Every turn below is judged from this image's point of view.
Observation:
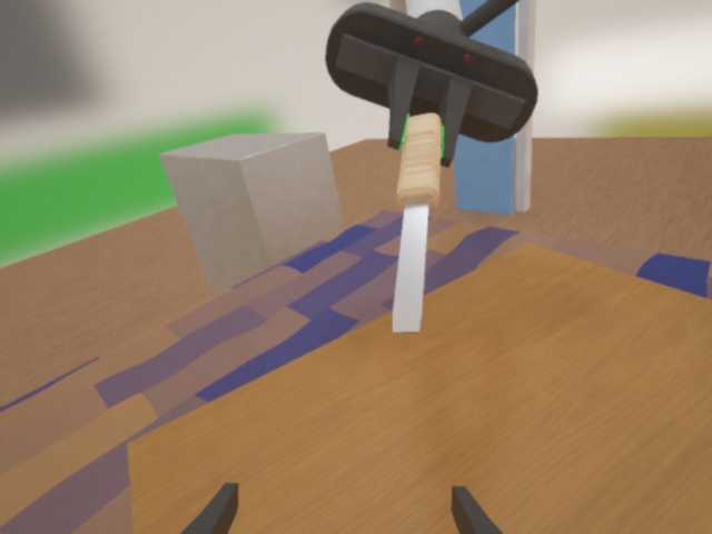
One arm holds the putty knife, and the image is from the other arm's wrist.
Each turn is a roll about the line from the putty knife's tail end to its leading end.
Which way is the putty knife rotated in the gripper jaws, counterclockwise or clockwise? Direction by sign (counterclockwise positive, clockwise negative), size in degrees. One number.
+31
